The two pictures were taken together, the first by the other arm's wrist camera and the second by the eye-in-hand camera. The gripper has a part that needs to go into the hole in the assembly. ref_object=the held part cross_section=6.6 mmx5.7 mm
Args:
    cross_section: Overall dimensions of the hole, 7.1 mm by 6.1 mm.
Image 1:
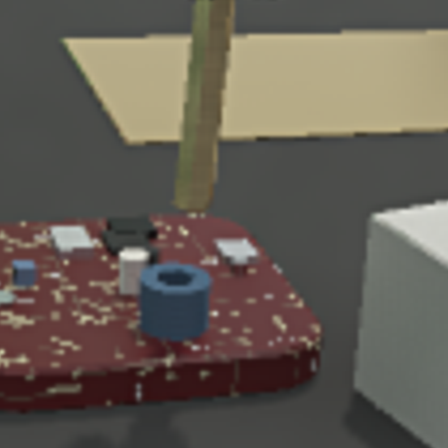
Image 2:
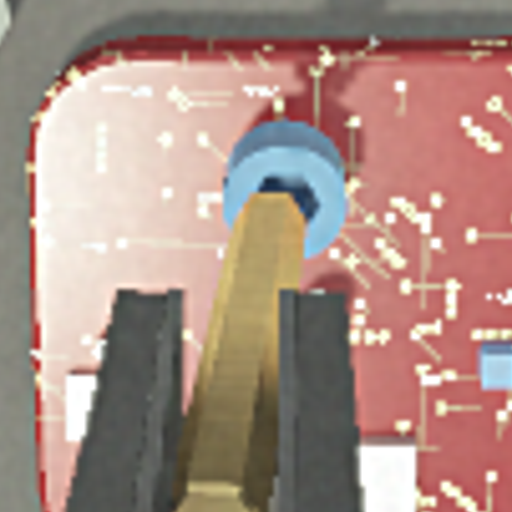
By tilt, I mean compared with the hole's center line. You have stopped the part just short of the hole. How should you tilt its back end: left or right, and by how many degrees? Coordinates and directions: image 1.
Left, 2.9°

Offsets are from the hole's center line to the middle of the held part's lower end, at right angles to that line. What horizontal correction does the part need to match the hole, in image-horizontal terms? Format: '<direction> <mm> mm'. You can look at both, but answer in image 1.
left 2.2 mm

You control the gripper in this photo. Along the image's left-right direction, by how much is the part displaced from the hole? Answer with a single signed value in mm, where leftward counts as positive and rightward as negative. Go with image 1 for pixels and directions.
-2.2 mm

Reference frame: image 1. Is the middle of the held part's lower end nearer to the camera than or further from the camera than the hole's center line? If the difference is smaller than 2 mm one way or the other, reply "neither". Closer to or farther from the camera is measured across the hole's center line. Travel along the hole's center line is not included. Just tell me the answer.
Nearer

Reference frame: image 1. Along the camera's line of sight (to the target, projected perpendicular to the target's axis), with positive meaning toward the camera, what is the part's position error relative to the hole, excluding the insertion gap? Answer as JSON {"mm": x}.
{"mm": 2.8}

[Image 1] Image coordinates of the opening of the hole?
(175, 277)

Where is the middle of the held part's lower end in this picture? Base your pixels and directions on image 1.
(192, 206)

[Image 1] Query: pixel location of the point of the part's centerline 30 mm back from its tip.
(212, 31)

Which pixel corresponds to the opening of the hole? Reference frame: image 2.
(284, 204)

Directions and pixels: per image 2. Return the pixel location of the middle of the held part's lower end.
(270, 221)

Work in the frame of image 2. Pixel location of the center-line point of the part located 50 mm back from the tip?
(223, 473)

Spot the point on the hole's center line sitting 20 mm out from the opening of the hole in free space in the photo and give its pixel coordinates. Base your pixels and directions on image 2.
(284, 278)

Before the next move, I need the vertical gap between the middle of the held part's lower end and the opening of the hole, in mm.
14.2 mm

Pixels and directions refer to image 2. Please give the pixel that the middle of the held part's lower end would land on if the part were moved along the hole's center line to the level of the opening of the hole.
(271, 172)

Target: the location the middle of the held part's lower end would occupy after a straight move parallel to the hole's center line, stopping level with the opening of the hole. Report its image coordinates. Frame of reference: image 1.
(187, 285)

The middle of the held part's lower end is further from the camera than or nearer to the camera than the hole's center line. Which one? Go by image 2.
Nearer

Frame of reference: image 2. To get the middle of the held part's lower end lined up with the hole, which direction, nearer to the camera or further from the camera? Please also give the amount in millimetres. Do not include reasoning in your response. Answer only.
Further, 3.3 mm
